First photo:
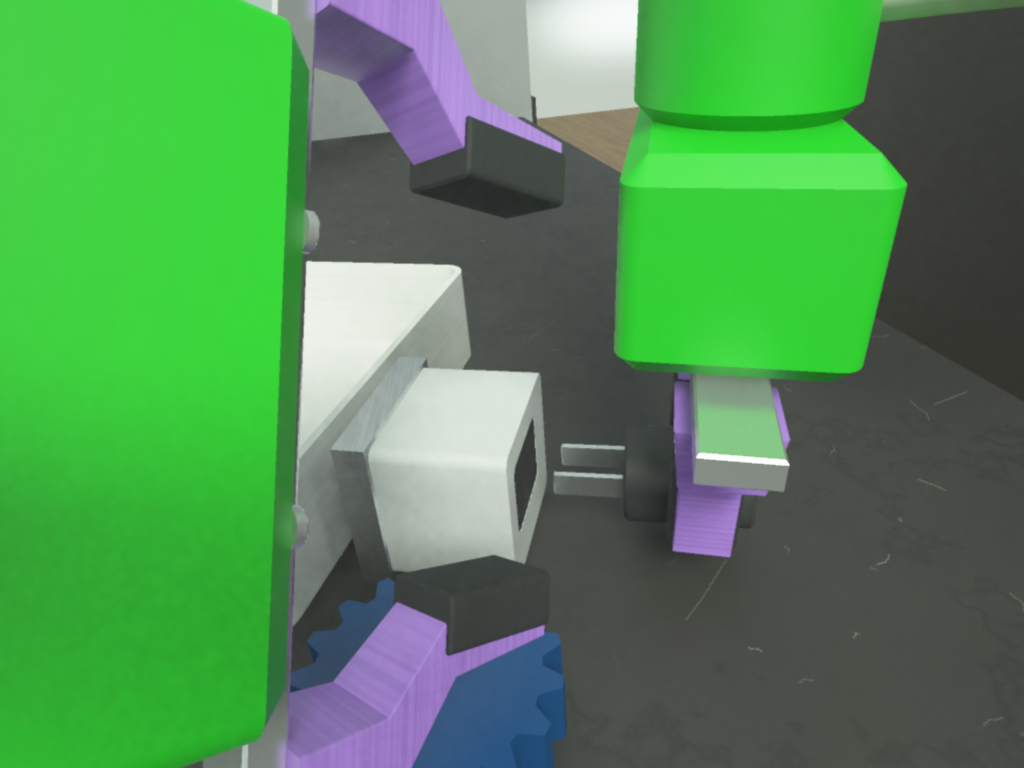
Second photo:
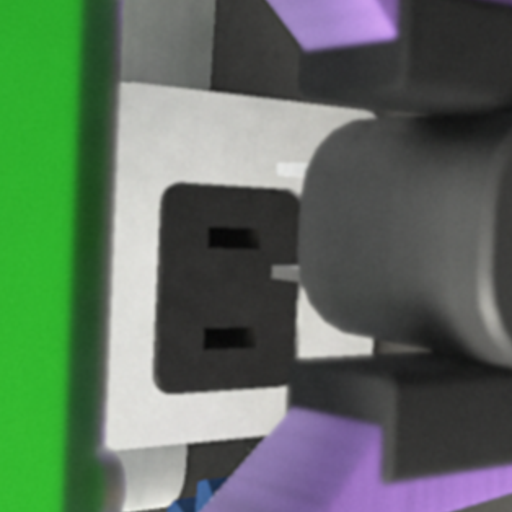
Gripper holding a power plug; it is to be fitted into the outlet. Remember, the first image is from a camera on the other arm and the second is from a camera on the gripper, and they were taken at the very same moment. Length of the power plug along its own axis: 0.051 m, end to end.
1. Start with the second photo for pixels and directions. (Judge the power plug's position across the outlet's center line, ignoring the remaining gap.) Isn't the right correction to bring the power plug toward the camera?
Yes
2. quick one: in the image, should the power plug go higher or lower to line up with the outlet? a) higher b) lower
b
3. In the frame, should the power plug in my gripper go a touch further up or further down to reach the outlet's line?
down
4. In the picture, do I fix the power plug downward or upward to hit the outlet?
Fix it downward in the picture.
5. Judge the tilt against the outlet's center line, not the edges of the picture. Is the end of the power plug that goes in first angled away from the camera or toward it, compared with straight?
away
